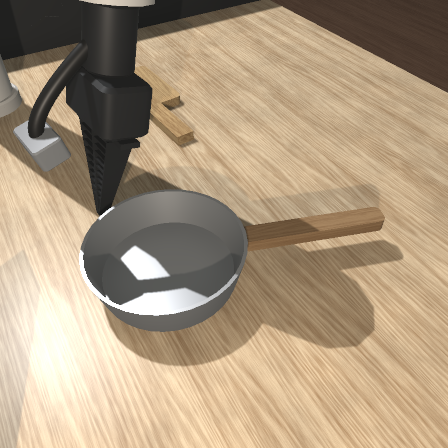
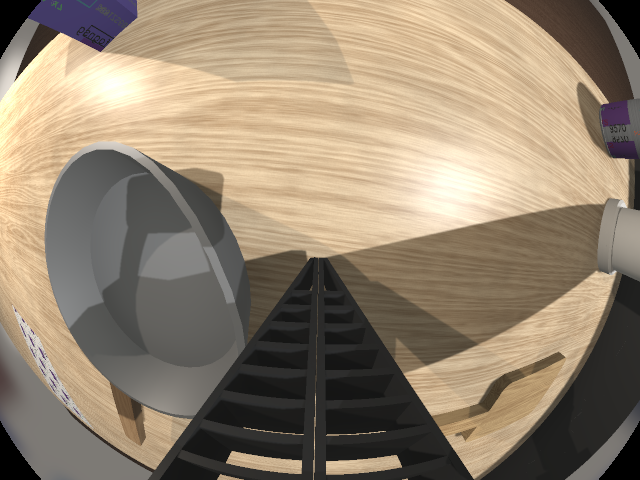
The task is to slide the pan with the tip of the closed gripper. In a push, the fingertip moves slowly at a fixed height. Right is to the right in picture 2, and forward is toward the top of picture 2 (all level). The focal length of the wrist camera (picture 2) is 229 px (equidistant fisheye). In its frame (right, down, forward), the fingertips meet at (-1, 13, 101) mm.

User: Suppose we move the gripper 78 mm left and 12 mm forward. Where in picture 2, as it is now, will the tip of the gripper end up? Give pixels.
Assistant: (166, 241)

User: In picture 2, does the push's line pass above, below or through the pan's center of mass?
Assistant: Above it

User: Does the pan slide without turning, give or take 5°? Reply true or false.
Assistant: false
